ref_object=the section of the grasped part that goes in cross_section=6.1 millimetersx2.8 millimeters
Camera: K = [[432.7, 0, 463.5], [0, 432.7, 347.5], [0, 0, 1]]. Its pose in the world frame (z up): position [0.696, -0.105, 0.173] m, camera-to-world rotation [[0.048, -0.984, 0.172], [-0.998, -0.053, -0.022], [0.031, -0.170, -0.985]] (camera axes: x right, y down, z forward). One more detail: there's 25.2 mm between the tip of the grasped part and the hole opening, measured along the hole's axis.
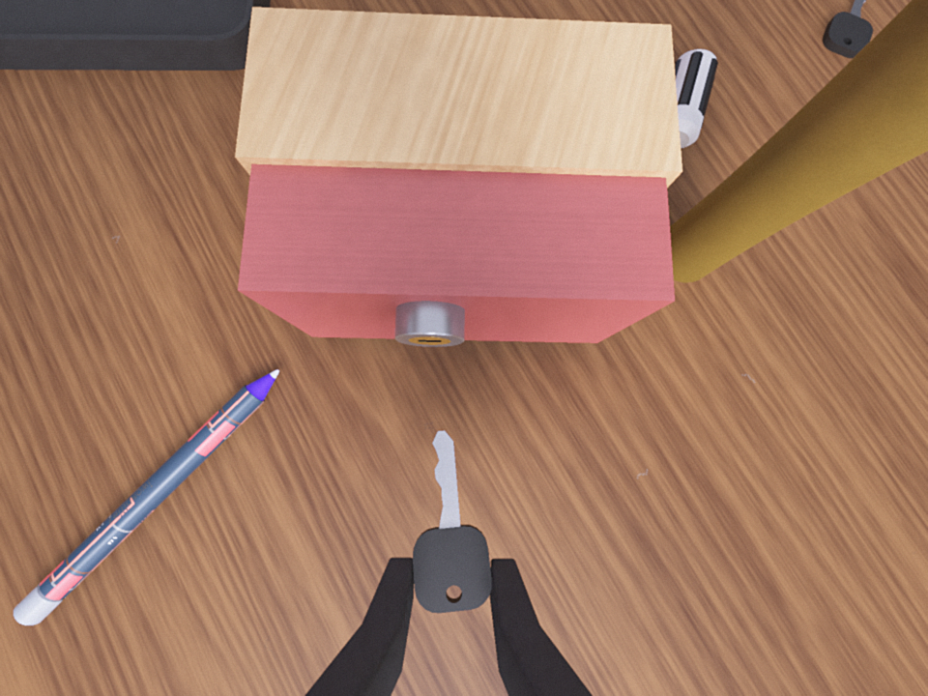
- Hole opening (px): [429, 340]
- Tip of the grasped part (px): [441, 431]
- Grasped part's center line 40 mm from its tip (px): [453, 591]
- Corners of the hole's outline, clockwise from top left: [417, 339], [441, 340], [441, 342], [418, 341]
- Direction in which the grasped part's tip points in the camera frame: [-0.09, -0.97, 0.24]
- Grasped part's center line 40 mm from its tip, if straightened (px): [437, 588]
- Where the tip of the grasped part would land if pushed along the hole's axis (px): [443, 341]
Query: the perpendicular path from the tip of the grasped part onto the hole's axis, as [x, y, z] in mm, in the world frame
[-0.1, 3.9, 0.1]
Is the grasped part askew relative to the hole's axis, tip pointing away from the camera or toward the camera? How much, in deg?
Away, 4°
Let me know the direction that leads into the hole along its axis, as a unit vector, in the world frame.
[1.00, 0.03, 0.00]
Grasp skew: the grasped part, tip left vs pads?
Yes
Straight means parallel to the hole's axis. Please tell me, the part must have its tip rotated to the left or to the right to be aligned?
To the right.
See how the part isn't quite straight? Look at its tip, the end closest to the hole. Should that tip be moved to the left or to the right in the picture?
Right
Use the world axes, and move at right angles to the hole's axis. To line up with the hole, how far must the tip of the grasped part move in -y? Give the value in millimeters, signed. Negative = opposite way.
-3.9
